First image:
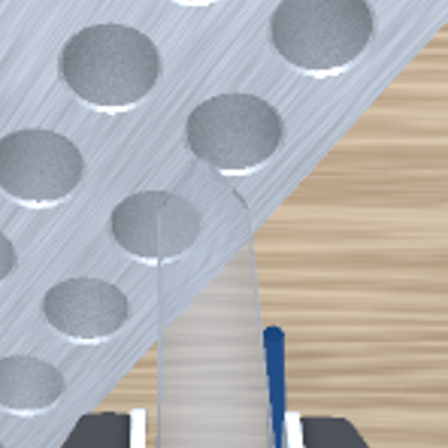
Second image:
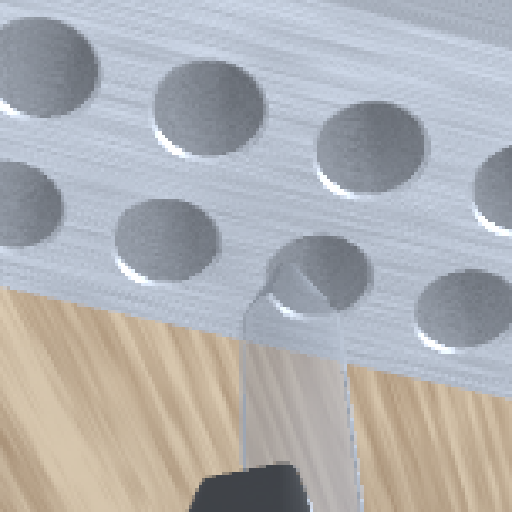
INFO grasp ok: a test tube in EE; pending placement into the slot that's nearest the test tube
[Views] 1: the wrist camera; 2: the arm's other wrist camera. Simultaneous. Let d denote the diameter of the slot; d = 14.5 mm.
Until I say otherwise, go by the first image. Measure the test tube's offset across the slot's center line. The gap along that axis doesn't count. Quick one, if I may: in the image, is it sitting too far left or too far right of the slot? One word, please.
left
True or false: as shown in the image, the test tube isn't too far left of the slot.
False
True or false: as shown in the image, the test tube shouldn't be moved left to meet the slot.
True
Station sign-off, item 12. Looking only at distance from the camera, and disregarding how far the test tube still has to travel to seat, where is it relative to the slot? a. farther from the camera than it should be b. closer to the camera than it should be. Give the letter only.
a
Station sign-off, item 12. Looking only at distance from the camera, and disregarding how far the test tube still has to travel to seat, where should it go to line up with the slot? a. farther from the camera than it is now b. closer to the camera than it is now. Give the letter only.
b
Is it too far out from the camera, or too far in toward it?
Too far out from the camera, 3.0 mm.
